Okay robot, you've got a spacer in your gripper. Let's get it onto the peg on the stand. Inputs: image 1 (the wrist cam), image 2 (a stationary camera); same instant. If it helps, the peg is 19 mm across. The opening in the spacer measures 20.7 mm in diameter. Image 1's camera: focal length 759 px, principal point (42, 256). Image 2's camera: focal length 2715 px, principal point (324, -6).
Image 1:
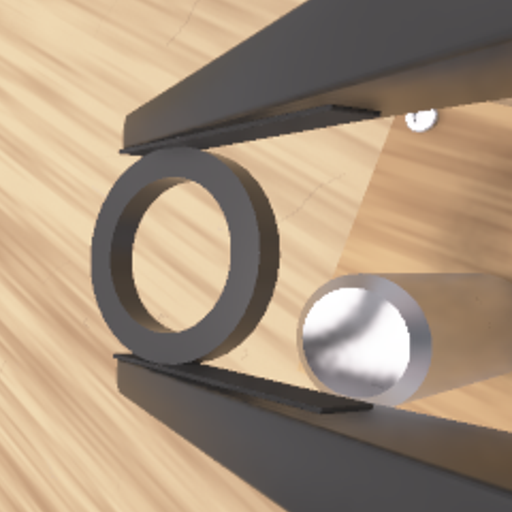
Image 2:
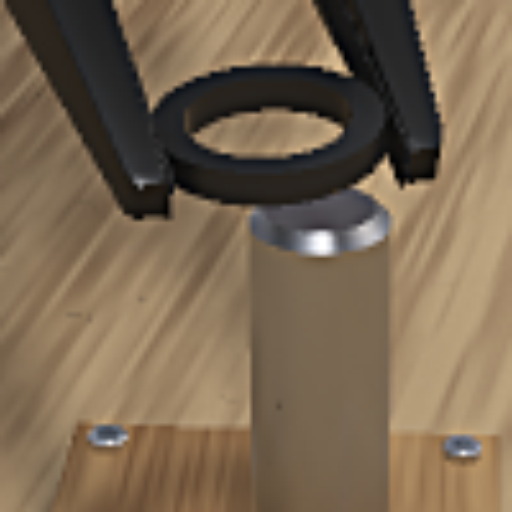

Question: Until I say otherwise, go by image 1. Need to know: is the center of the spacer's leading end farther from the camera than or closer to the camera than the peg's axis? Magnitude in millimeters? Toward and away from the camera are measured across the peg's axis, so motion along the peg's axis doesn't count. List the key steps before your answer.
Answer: Image 1: leading end at (187, 256), peg at (353, 342)
Image 2: leading end at (269, 149), peg at (320, 207)
Let g be the gap along the axis, d the offset away from image 1's camera, and s the offset downward in image 1
s ≈ -12.8 mm
In image 1 it looks 18.4 mm out along the axis: 0.43 g + 0.9 d + 0.12 s = 18.4
In image 2 it looks 7.0 mm out along the axis: 0.9 g - 0.41 d + 0.17 s = 7.0
Solving: g = 16.7 mm, d = 14.2 mm
Answer: 14.2 mm farther
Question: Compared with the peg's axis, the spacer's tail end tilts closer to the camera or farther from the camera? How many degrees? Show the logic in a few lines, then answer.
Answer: If it were straight, the spacer would be seen about 36° from end-on
It's seen about 39° from end-on
Its tail end leans 39 - 36 = 3° farther from the camera, so its leading end points closer to the camera
Answer: 3° farther
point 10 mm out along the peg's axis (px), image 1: (317, 347)
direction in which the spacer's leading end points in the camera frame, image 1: [0.76, 0.06, 0.64]
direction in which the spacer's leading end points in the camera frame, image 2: [0.03, 0.90, 0.42]
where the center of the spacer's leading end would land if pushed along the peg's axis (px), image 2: (270, 271)
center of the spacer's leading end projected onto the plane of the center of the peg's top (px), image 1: (254, 258)
